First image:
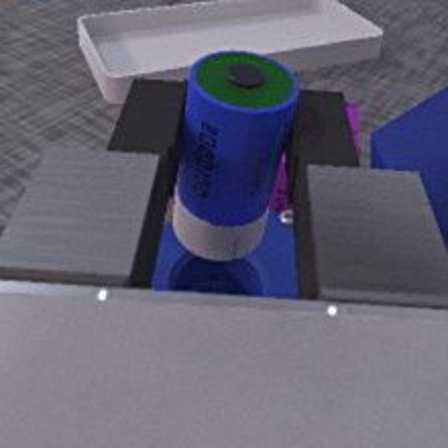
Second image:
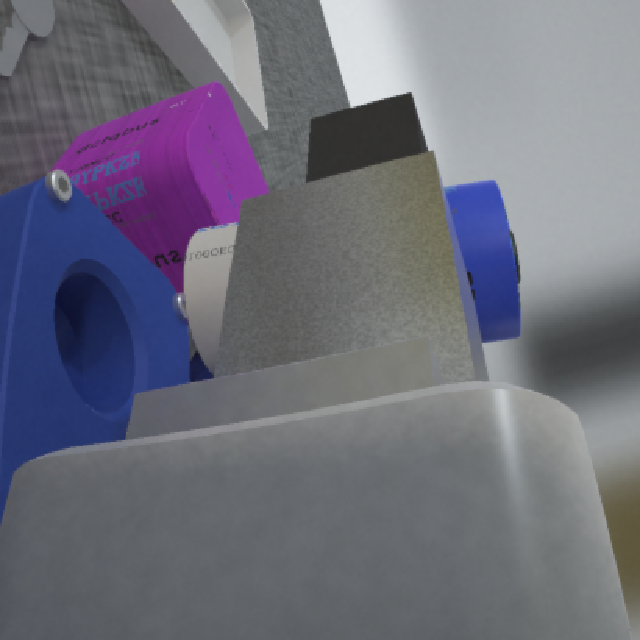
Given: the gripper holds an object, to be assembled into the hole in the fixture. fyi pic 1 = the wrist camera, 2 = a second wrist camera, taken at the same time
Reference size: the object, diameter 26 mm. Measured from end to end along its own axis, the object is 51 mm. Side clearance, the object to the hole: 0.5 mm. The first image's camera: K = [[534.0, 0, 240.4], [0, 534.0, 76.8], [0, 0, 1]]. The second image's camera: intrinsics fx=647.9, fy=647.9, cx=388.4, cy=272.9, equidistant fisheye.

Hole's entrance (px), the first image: [219, 280]
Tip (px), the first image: [218, 223]
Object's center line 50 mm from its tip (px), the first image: [245, 77]
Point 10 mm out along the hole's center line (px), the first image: [220, 257]
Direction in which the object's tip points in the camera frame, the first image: [-0.15, 0.83, 0.54]
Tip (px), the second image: [213, 304]
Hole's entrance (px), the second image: [105, 339]
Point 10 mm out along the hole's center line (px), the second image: [150, 327]
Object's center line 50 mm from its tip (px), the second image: [507, 258]
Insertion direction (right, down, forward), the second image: [-0.96, 0.26, 0.11]
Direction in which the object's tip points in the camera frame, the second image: [-0.98, 0.15, 0.09]
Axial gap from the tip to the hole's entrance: 2.4 cm
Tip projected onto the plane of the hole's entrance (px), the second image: [101, 334]
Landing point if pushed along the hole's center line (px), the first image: [215, 280]
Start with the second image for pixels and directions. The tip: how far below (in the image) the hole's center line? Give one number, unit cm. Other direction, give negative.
-0.1
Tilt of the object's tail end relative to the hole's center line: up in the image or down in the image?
Down
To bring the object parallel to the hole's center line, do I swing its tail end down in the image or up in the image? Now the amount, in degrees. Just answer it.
Up, 6°
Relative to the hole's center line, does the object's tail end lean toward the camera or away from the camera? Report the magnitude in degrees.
Away, 1°
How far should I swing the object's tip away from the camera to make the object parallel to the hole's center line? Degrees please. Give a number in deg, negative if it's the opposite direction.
+1
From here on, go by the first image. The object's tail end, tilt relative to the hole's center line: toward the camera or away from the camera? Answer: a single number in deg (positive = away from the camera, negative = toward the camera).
-4
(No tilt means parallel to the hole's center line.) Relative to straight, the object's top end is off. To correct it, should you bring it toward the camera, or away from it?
away
